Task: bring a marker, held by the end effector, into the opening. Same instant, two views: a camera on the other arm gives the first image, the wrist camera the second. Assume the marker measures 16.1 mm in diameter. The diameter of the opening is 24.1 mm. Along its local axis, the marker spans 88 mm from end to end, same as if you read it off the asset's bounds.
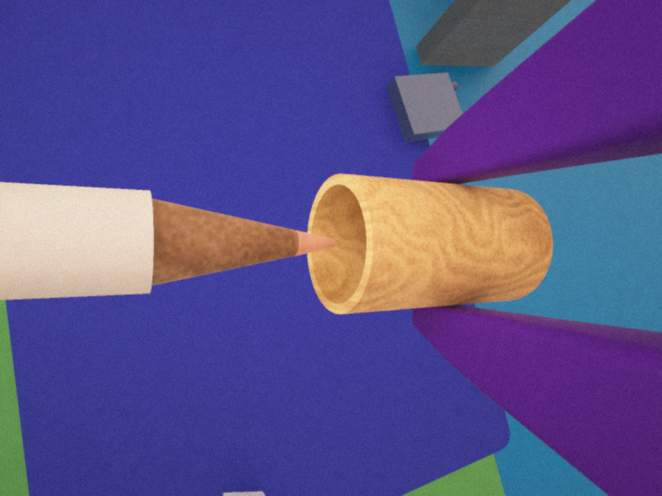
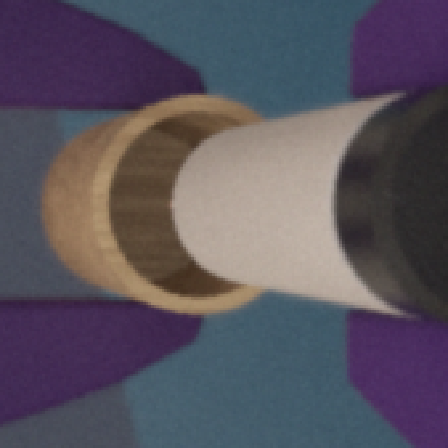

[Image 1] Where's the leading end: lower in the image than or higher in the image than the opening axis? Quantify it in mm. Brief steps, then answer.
Leading end at (333, 243), opening at (335, 244)
Gap along the axis ≈ 2.3 mm
Pushed straight in, it lands at (343, 243)
Its miss has a component of 0.7 px up in the image
Scale that way ≈ 5.03 px/mm
Offset = 0.7 / 5.03 = 0.1 mm
So: 0.1 mm higher
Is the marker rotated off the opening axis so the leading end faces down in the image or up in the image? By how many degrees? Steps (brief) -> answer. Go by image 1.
Leading end at (333, 243)
50 mm back along its center line: (13, 241)
If it were straight, that would be at (13, 241)
The difference has a component of 0.1 px up in the image
At about 7.2 px/mm, that's 0.1 / 7.2 = 0.0 mm
Its rear end leans asin(0.0 / 50) = 0° that way
So: 0°
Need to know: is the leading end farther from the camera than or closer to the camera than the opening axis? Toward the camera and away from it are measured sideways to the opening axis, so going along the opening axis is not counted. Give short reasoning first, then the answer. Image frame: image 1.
Image 1: leading end at (333, 243), opening at (335, 244)
Image 2: leading end at (176, 205), opening at (199, 204)
Let g be the gap along the axis, d the offset away from image 1's camera, and s the offset downward in image 1
s ≈ -0.1 mm
In image 1 it looks 0.4 mm out along the axis: 0.89 g + 0.46 d = 0.4
In image 2 it looks -3.0 mm out along the axis: 0.25 g + 0.97 d + 0.03 s = -3.0
Solving: g = 2.4 mm, d = -3.7 mm
So: closer
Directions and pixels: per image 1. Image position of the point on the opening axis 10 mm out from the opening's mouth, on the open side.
(289, 243)
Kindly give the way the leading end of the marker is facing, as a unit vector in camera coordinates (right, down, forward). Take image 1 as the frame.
[0.89, 0.00, 0.46]
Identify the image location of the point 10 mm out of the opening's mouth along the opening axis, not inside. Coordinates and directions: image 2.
(220, 204)
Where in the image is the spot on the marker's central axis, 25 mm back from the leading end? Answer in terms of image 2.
(229, 204)
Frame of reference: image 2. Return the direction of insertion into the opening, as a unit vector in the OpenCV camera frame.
[-0.17, 0.01, 0.99]
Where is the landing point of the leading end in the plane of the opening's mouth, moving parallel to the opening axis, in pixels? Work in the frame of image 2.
(172, 205)
